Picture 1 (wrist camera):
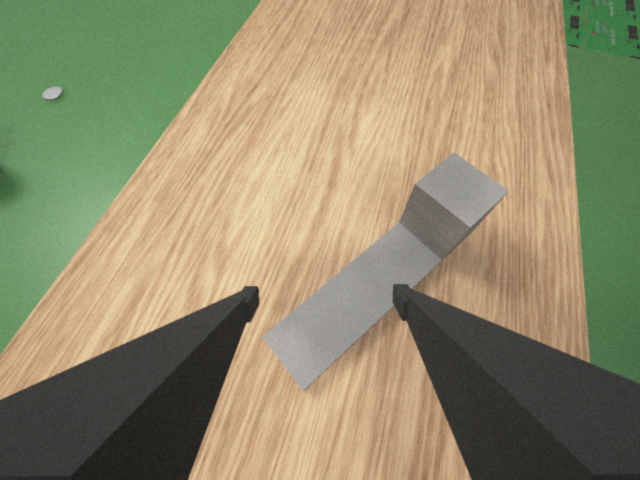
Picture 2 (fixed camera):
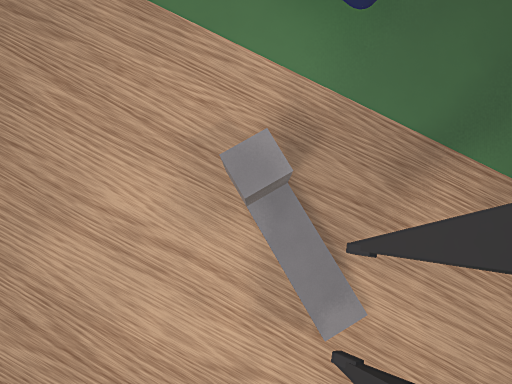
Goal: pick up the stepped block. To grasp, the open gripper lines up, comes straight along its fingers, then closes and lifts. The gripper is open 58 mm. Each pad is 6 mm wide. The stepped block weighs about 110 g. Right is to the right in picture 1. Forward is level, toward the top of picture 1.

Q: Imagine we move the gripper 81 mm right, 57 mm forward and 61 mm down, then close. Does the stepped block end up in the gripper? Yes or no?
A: No

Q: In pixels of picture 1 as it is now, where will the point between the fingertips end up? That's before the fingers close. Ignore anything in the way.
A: (441, 239)

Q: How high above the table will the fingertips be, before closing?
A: 13 mm
